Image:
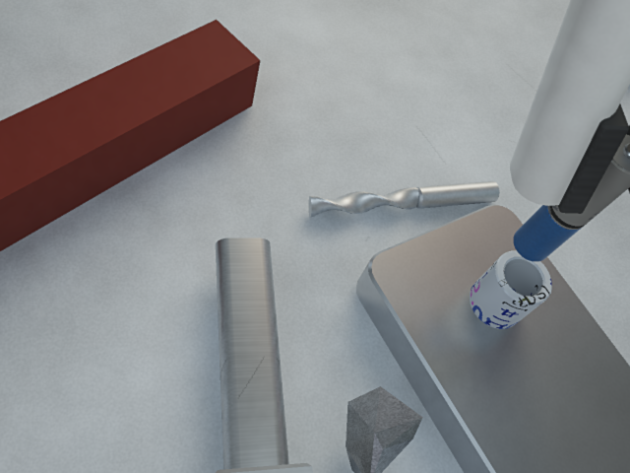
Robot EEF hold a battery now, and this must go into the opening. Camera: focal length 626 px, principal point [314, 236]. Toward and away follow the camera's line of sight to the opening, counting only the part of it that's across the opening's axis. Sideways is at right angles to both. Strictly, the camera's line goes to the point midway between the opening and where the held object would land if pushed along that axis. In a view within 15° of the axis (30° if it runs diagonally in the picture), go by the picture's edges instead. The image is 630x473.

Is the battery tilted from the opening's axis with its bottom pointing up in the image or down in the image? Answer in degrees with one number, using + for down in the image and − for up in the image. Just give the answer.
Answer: -1

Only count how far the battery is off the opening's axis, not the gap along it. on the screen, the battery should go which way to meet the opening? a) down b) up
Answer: a

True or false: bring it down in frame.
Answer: True

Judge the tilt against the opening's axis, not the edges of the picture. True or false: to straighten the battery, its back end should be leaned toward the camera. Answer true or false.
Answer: false

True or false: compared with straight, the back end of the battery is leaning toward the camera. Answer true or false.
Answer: true
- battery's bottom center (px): [530, 244]
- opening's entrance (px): [524, 276]
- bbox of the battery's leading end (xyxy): [513, 228, 548, 261]
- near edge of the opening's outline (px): [512, 287]
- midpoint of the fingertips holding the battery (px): [599, 181]
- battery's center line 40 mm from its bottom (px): [618, 163]
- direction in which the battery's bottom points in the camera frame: [-0.17, 0.45, 0.88]
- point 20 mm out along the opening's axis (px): [563, 241]
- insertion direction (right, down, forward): [-0.21, 0.50, 0.84]
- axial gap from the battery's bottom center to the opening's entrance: 8.4 mm
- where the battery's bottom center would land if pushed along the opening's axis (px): [516, 259]
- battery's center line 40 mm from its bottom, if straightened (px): [621, 155]
